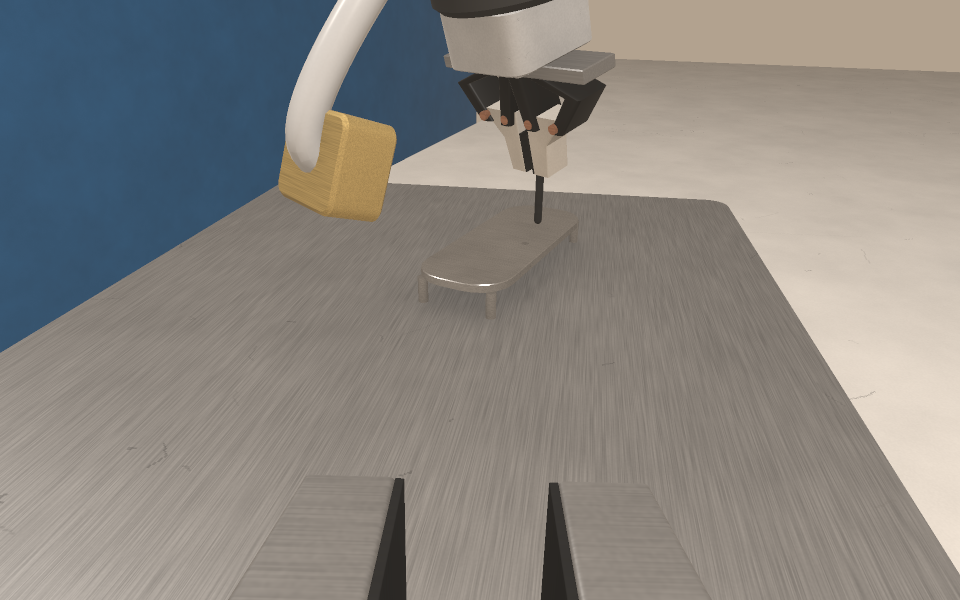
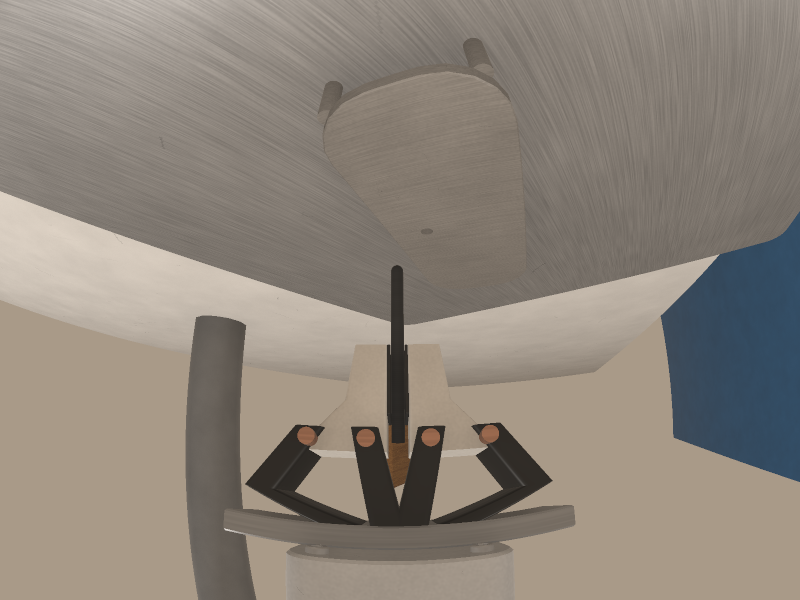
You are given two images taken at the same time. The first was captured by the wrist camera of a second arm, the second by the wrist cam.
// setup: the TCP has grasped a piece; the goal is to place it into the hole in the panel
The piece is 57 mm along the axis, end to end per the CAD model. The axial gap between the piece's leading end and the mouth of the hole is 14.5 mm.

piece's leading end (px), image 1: (537, 223)
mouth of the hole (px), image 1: (524, 243)
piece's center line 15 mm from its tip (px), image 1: (539, 195)
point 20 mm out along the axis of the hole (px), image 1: (526, 207)
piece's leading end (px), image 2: (397, 265)
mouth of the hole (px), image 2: (426, 231)
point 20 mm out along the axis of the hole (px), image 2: (429, 283)
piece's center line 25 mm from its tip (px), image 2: (397, 339)
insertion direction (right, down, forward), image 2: [-0.01, -0.95, 0.32]
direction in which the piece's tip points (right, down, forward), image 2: [-0.01, -0.95, 0.32]
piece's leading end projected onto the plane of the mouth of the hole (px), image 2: (396, 228)
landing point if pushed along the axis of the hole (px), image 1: (536, 249)

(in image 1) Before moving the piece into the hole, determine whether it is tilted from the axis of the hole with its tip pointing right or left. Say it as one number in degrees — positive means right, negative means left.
0

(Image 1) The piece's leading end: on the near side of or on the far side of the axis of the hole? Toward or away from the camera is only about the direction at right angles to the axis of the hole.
near side

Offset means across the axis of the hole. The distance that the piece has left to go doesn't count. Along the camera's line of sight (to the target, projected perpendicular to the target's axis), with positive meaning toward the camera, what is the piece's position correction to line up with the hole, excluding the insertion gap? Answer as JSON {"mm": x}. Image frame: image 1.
{"mm": -8.9}

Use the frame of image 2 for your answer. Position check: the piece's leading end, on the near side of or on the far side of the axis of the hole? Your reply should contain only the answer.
near side

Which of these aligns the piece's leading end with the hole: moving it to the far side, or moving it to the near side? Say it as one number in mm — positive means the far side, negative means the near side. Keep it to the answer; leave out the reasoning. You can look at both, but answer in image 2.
2.6
